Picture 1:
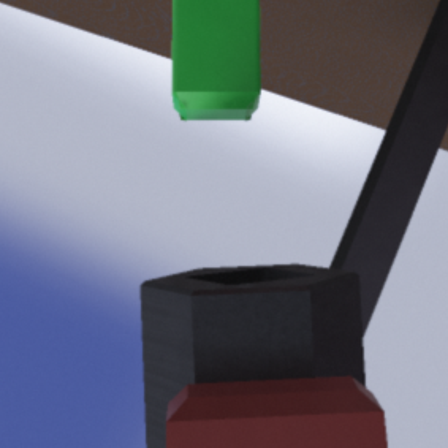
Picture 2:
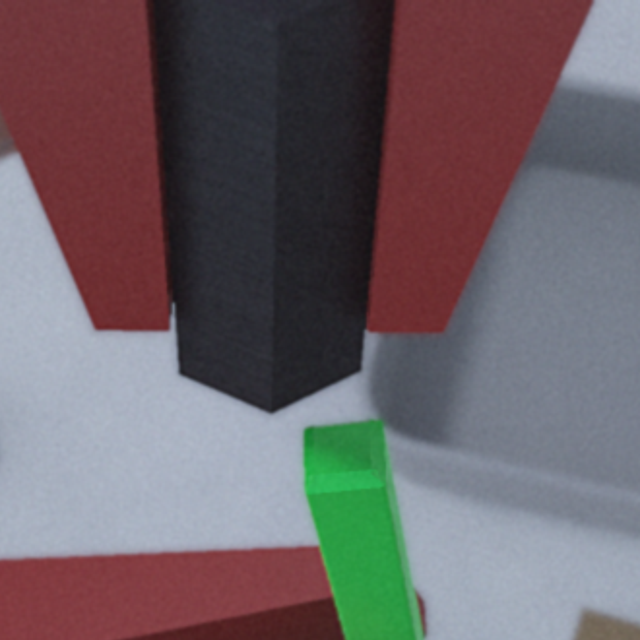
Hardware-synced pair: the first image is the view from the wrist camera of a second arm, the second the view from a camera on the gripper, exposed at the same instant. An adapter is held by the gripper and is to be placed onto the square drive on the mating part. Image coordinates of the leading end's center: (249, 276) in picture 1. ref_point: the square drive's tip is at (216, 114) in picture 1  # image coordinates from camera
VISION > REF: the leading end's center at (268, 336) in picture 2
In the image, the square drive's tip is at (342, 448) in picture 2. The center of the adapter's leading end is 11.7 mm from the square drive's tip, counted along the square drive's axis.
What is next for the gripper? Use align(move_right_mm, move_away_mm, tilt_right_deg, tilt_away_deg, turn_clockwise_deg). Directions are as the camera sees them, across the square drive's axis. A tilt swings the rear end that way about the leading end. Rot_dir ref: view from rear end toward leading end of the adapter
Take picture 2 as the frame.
align(3.2, -2.8, -11, -1, -28)
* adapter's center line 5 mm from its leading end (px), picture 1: (253, 352)
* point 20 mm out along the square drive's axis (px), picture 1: (216, 406)
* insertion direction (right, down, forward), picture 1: [0.00, -0.95, 0.30]
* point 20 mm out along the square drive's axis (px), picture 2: (301, 275)
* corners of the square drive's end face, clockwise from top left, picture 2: (307, 424), (374, 416), (377, 473), (308, 480)
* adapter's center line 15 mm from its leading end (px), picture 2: (270, 174)
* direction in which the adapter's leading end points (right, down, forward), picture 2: [0.00, 0.53, 0.85]
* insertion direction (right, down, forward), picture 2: [0.18, 0.48, 0.86]
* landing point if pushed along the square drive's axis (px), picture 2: (294, 430)
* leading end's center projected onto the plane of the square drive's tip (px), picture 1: (247, 104)
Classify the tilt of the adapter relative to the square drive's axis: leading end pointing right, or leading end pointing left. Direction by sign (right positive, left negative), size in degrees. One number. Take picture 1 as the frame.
-2
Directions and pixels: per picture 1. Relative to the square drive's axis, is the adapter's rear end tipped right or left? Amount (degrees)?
2 degrees right
